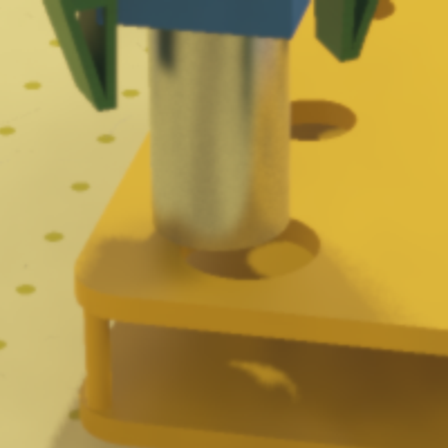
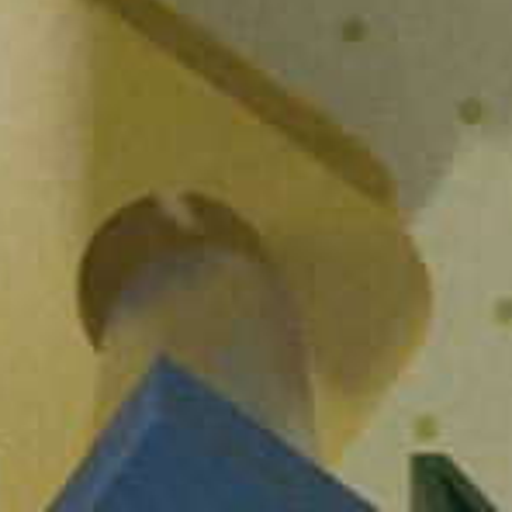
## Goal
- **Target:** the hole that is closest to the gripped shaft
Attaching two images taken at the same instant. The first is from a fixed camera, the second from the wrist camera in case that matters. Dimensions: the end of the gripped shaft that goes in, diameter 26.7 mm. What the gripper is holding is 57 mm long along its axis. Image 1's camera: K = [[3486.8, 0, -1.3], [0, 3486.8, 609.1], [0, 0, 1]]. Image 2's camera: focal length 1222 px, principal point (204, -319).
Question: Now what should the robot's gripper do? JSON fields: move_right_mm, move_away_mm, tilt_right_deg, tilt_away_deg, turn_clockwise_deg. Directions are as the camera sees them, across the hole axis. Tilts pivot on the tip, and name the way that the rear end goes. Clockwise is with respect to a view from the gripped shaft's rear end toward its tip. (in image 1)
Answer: {"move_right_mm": 5.4, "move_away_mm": -3.4, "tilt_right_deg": 0, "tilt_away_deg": 0, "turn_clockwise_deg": 0}
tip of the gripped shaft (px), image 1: (220, 217)
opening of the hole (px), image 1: (249, 245)
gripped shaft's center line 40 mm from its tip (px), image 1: (218, 27)
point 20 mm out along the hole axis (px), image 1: (248, 152)
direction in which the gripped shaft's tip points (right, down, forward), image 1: [0.05, 0.82, 0.57]
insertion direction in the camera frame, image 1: [0.05, 0.82, 0.57]
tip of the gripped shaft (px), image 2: (203, 347)
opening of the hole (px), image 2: (175, 291)
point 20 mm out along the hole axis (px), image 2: (172, 374)
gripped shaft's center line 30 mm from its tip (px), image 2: (203, 497)
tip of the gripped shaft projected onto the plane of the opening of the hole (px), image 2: (203, 329)
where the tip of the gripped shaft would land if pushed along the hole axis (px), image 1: (221, 237)

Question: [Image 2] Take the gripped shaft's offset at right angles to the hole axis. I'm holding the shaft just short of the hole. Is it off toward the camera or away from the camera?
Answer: It's off away from the camera.

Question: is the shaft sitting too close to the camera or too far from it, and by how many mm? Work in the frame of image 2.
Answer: too far from the camera, 5 mm
